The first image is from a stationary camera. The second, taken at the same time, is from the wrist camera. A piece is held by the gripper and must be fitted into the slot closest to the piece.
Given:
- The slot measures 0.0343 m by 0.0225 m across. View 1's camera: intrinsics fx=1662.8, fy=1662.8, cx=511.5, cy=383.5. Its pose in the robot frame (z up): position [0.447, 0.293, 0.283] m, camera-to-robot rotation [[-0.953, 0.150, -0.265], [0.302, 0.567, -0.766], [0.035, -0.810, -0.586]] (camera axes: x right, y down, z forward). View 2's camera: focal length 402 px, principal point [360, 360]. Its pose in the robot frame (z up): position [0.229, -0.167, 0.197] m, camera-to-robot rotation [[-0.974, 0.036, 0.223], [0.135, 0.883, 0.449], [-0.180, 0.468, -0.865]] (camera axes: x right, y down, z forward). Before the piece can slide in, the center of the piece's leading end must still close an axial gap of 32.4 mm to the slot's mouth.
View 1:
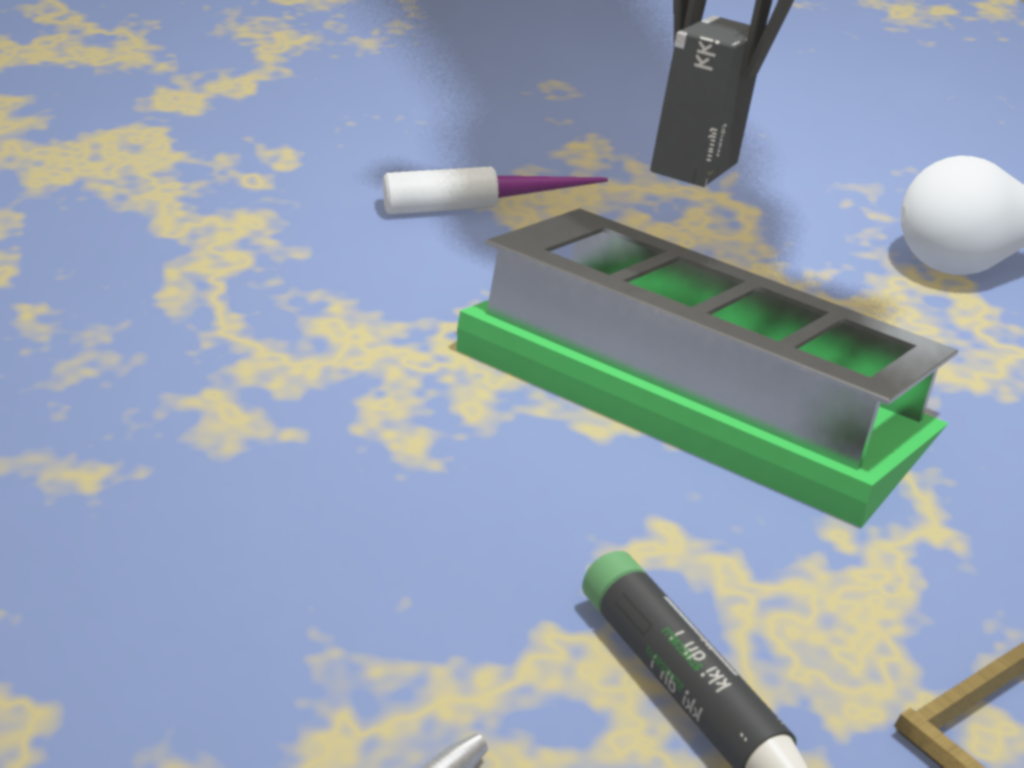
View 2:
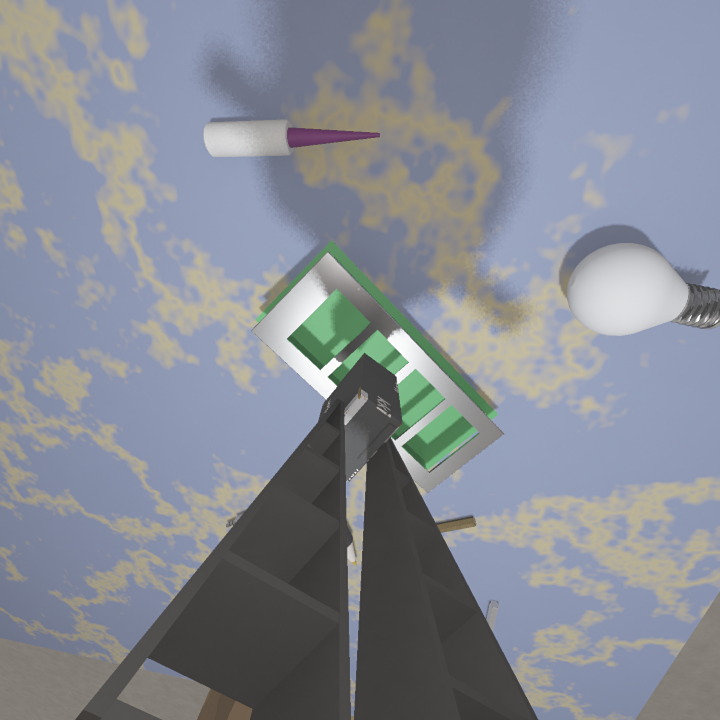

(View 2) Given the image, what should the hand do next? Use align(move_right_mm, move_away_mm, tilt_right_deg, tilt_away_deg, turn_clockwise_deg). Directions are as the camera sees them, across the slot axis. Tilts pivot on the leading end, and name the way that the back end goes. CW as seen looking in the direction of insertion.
align(3.7, 3.3, 1, -1, 9)
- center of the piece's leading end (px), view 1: [694, 168]
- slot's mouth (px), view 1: [685, 280]
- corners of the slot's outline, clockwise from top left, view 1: [622, 280], [679, 256], [746, 281], [691, 307]
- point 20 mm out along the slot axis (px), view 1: [700, 215]
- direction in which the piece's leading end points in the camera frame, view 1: [-0.15, 0.89, 0.44]
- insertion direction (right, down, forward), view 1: [-0.17, 0.90, 0.41]
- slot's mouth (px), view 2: [367, 369]
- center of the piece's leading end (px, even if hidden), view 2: [359, 389]
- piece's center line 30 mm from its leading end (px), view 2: [355, 425]
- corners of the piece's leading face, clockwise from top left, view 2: [364, 353], [394, 375], [354, 422], [325, 402]
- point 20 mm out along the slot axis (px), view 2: [368, 385]
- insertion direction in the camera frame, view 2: [0.01, -0.32, 0.95]
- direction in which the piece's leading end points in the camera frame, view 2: [0.04, -0.34, 0.94]
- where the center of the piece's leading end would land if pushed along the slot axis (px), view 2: [360, 363]
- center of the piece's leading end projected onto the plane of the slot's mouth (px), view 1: [670, 275]

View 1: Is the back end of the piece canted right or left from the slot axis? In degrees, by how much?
left, 1 degree
